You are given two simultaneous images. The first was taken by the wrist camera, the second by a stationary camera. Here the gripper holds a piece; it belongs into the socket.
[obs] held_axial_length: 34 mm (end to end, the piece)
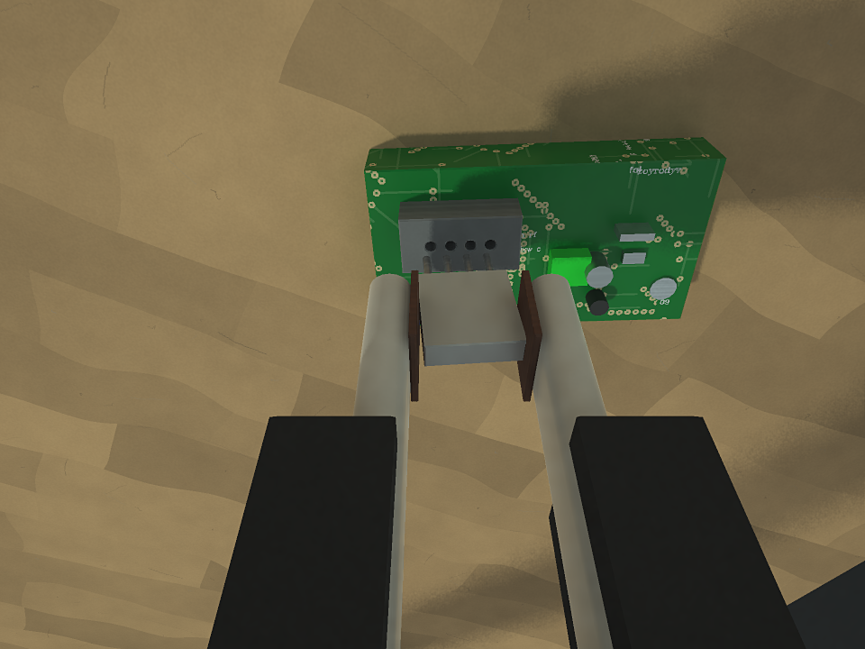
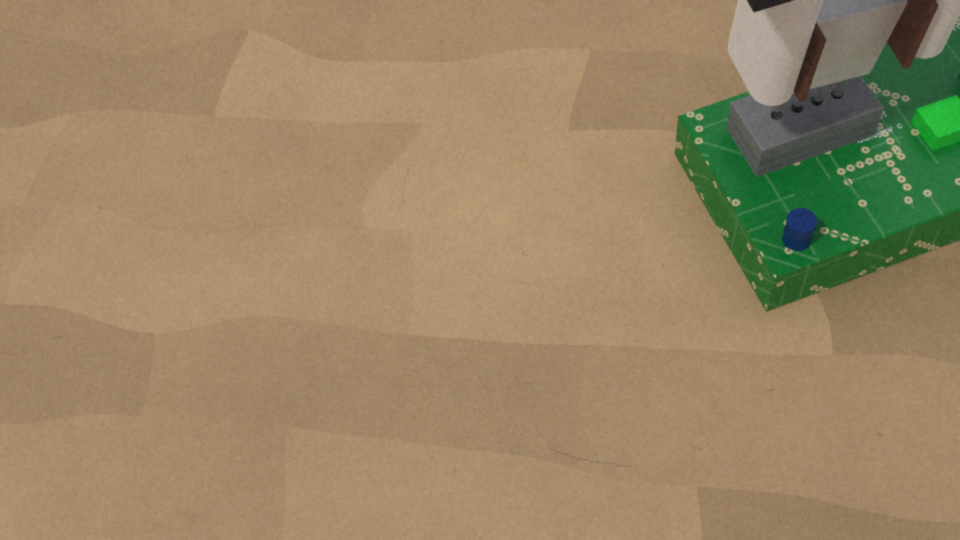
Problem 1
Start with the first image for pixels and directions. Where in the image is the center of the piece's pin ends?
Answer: (456, 257)

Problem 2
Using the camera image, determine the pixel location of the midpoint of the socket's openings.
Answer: (460, 246)

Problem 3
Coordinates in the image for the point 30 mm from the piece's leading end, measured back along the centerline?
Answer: (472, 340)

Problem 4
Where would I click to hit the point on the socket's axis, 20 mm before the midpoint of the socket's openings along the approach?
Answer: (463, 289)

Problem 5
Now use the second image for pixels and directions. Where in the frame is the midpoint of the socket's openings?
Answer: (807, 103)

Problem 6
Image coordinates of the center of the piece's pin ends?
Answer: (807, 100)

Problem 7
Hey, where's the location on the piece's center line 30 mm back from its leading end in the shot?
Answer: (848, 14)

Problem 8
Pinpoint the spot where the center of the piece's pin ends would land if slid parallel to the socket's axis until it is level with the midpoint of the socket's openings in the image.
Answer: (805, 109)

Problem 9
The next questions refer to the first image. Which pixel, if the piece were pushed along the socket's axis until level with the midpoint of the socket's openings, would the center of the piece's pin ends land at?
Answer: (456, 251)

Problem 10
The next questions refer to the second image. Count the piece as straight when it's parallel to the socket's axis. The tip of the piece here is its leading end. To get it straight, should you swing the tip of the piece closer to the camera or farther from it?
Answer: closer

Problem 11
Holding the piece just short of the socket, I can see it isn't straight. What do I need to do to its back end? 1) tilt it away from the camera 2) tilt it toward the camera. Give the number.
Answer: 1

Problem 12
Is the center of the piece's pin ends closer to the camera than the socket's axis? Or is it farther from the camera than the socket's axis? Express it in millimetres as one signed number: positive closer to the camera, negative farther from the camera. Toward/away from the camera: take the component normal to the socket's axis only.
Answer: 1.8

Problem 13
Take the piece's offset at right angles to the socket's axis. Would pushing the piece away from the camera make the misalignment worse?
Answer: No
